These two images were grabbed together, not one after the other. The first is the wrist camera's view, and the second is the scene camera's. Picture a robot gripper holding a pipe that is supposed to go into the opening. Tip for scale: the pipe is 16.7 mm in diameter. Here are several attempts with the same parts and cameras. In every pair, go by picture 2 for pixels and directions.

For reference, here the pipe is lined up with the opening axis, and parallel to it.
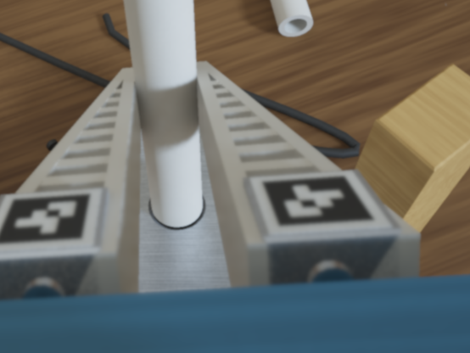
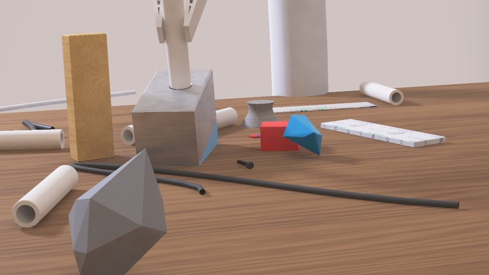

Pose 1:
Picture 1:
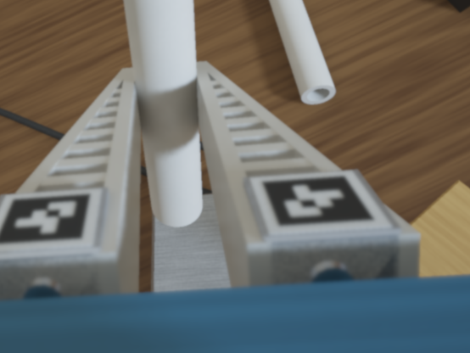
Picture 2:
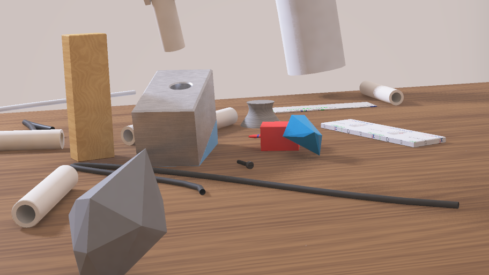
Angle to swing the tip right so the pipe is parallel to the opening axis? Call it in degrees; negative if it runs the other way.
-7.5

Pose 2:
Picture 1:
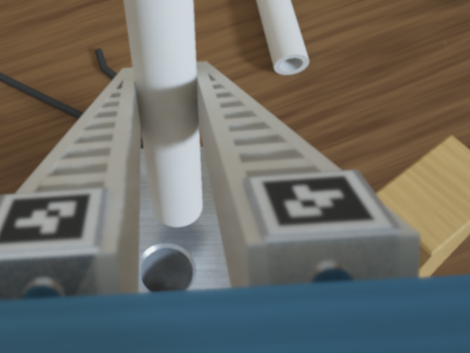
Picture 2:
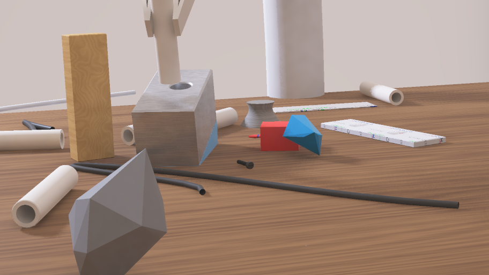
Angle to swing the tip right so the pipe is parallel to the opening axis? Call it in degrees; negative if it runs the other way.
0.0

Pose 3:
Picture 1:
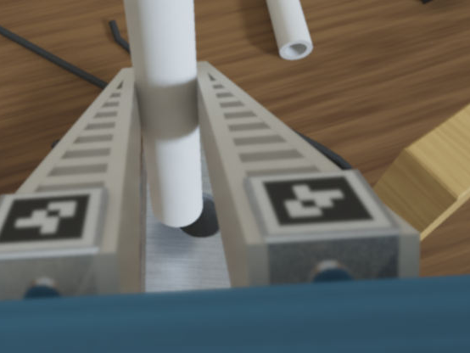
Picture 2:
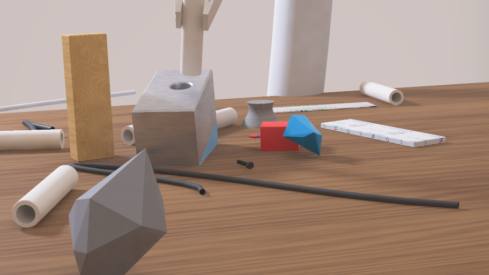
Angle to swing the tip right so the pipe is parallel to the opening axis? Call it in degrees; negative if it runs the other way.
7.3

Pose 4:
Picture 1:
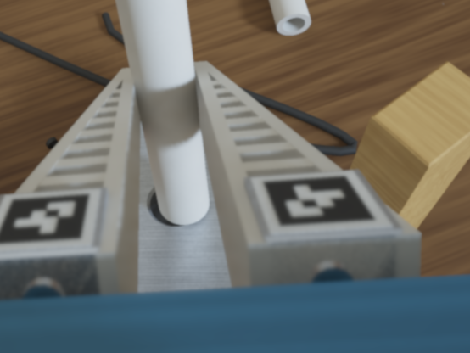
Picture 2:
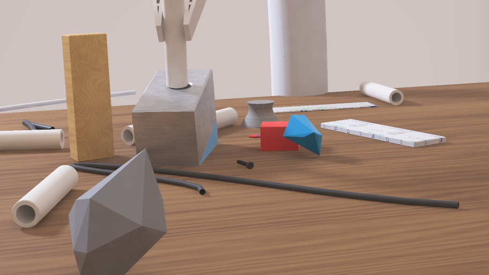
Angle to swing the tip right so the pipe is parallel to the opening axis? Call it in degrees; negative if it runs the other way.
3.0
